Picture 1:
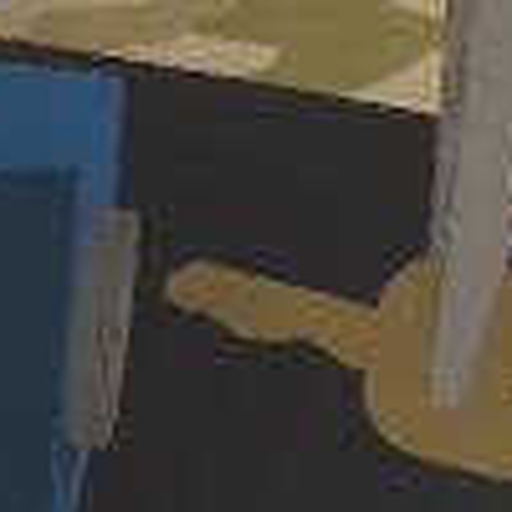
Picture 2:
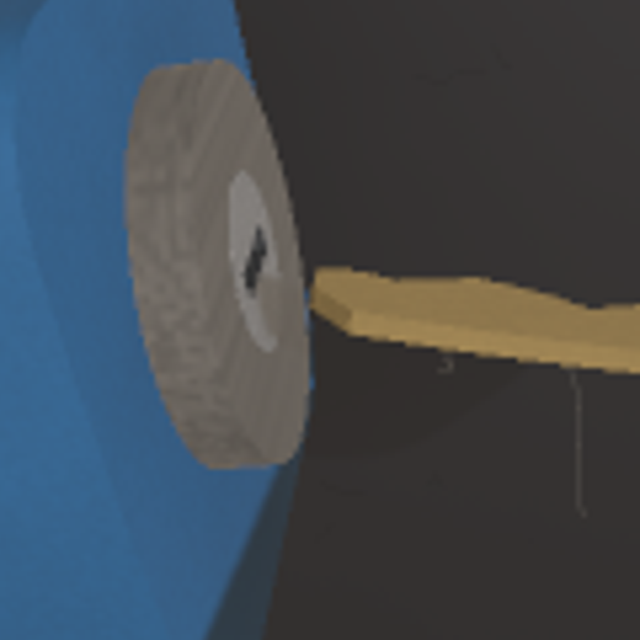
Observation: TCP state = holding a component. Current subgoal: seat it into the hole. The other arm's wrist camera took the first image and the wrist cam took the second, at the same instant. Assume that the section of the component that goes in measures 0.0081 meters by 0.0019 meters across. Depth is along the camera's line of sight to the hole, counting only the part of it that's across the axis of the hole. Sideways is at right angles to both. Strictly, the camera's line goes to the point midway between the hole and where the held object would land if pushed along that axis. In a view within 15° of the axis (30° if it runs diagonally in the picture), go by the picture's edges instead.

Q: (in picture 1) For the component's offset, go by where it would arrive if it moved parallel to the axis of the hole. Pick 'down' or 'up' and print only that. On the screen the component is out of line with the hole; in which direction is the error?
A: up
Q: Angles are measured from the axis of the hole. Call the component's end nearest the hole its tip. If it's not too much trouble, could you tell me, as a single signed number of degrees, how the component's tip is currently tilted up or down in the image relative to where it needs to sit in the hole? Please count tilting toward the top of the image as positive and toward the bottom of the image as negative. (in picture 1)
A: +8°
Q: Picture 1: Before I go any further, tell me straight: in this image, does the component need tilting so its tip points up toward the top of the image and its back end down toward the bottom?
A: No
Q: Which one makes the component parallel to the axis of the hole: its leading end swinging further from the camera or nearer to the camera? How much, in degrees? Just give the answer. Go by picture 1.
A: 18 degrees nearer
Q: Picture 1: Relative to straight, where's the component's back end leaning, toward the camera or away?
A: It's leaning toward the camera.
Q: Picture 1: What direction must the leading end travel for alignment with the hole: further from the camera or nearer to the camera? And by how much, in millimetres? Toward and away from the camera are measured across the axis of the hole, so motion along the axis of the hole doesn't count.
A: 2.5 mm further
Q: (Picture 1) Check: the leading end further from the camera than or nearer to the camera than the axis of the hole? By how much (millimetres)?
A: 2.5 mm nearer
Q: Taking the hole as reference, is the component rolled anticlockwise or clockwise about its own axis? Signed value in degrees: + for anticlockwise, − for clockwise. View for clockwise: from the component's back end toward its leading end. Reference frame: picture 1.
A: -2
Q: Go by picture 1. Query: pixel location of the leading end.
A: (168,285)
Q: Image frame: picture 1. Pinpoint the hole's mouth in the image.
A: (121,329)
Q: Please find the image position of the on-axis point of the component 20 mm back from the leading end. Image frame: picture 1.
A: (312,325)
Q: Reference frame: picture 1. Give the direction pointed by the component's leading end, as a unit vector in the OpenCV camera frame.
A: [-0.87, -0.22, 0.43]
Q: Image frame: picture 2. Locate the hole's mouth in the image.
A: (255,261)
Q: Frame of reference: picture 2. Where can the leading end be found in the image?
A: (313,288)
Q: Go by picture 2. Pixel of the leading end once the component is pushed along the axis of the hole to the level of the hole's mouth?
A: (238,296)
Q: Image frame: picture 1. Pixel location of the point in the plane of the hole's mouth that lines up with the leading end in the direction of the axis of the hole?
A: (125,281)
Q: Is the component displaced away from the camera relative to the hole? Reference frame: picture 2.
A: No
